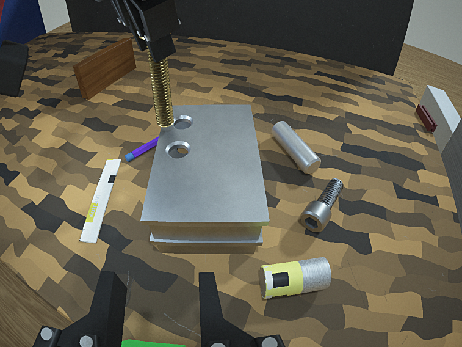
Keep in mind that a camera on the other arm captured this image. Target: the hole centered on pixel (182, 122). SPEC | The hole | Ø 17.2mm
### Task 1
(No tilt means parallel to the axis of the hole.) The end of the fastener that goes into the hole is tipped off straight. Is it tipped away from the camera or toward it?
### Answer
toward
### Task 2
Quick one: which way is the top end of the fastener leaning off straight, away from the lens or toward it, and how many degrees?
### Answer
Away from the lens, 6°
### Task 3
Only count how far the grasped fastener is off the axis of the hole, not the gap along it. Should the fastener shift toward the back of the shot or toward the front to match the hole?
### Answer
Toward the back
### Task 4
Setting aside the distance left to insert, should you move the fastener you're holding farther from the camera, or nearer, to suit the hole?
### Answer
Farther
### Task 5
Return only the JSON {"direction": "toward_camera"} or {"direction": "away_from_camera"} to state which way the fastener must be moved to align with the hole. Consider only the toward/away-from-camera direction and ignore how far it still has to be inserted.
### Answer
{"direction": "away_from_camera"}
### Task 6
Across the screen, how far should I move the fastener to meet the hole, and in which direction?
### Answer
15.4 mm to the right
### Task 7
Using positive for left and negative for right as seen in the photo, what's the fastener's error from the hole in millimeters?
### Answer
+15.4 mm
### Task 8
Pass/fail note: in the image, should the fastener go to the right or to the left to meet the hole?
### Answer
To the right
